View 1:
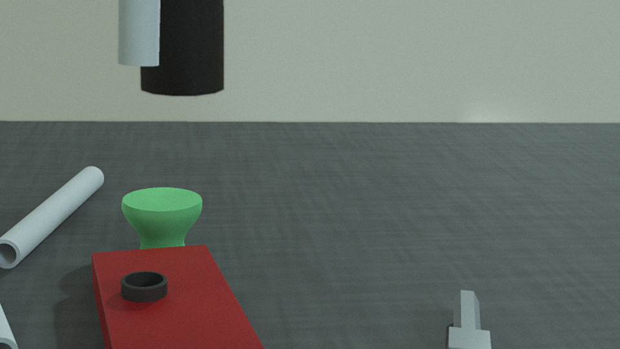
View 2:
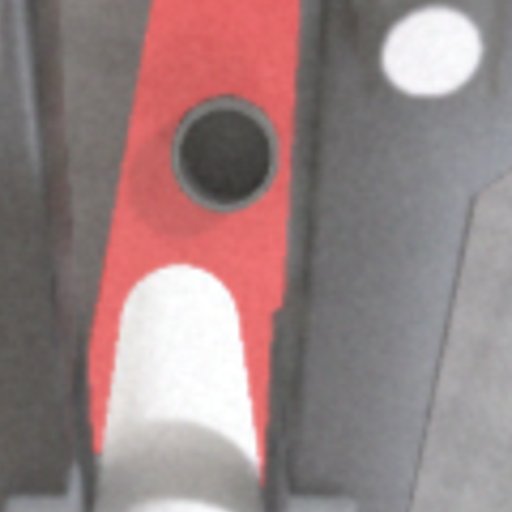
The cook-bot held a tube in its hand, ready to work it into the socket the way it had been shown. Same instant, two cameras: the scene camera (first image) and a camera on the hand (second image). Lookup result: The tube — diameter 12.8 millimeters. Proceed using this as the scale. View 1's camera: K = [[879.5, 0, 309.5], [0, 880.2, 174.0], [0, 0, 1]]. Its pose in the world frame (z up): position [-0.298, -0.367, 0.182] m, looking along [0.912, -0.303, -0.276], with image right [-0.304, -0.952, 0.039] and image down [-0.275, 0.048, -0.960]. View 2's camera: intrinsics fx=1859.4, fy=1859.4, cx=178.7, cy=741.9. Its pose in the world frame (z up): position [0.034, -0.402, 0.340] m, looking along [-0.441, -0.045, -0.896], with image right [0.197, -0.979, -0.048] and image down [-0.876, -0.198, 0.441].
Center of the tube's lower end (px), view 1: (138, 64)
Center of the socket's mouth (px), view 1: (144, 279)
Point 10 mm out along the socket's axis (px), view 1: (143, 252)
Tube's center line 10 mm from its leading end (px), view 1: (138, 32)
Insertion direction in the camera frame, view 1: [-0.04, 0.96, 0.28]
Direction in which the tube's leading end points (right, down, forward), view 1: [-0.06, 0.97, 0.22]
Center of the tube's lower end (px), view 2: (179, 325)
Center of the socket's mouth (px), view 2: (224, 157)
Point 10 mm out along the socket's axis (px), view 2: (223, 168)
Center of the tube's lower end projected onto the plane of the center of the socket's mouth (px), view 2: (204, 201)
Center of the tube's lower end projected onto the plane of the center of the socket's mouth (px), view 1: (141, 287)

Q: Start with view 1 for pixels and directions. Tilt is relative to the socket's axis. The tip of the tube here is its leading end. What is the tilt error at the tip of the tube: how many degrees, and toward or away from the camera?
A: 3° toward the camera

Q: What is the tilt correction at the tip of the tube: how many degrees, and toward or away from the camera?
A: 3° away from the camera

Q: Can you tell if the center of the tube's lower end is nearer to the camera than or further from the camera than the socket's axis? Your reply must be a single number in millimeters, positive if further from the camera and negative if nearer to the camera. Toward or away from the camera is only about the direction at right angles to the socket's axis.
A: -6.9

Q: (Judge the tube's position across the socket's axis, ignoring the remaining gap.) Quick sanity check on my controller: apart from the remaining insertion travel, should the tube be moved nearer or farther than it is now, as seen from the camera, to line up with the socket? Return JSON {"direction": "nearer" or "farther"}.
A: {"direction": "farther"}

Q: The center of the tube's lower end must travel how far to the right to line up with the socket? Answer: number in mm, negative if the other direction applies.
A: 0.8
